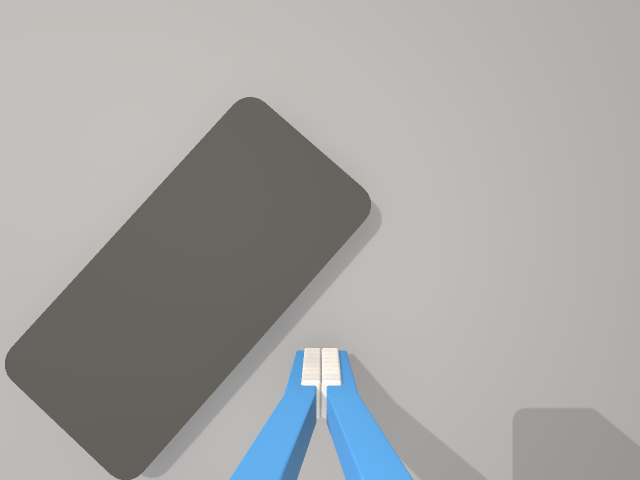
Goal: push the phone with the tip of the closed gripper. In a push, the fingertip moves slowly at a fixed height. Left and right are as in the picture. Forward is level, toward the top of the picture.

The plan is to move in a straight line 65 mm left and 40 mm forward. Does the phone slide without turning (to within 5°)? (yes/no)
yes

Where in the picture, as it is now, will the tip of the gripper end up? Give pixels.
[166, 265]

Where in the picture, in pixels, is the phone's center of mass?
[194, 282]
